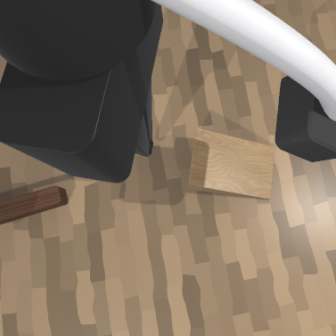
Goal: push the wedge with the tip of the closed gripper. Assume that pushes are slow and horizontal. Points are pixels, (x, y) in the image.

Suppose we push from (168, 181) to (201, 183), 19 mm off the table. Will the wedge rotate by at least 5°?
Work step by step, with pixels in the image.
In the image, it goes mostly right.
The center of mass is at (222, 164).
The push's line passes below the center of mass.
Pushing right, below the center of mass, turns it counterclockwise.
Answer: Yes
